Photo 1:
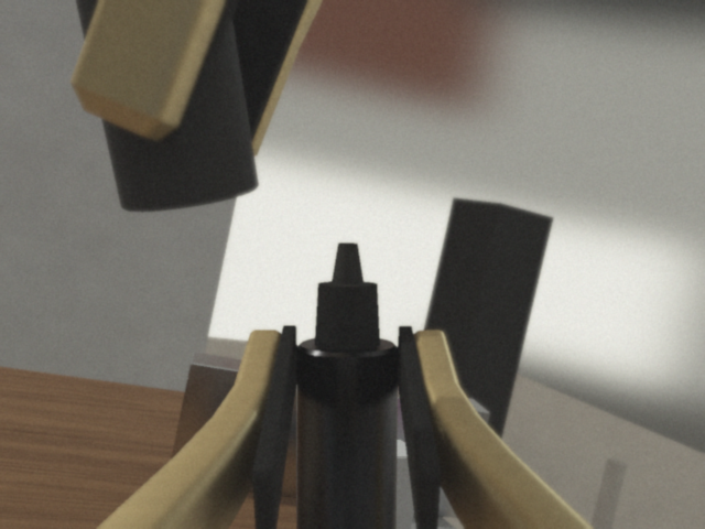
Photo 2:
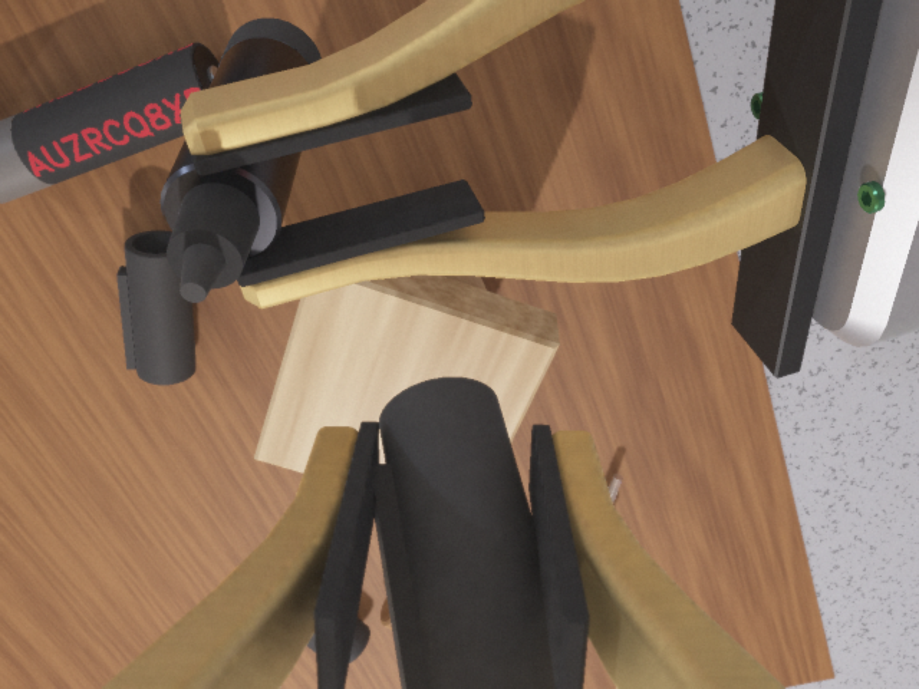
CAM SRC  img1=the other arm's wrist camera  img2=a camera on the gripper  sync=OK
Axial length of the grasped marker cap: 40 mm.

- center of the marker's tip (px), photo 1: [347, 242]
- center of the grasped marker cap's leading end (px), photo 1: [191, 197]
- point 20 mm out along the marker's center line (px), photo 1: [348, 119]
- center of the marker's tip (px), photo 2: [193, 292]
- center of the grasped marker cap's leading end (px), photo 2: [438, 413]
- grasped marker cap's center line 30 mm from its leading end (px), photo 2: [488, 629]
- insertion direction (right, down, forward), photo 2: [0.01, -0.69, 0.72]
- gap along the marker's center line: 6.4 mm
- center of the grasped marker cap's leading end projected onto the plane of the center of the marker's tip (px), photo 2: [440, 379]
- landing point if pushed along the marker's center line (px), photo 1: [192, 250]

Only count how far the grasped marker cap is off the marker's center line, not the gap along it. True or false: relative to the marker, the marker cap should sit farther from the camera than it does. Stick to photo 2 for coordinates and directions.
False

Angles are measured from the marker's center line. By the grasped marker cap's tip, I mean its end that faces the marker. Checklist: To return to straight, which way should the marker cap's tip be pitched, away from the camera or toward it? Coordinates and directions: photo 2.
The tip should be pitched 3.3° away from the camera.

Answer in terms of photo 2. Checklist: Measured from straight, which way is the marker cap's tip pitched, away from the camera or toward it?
The tip is pitched 3.3° toward the camera.

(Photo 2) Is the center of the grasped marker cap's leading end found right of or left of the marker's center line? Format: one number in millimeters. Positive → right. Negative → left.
33.8

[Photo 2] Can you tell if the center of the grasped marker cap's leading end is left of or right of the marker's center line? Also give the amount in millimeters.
right, 33.8 mm
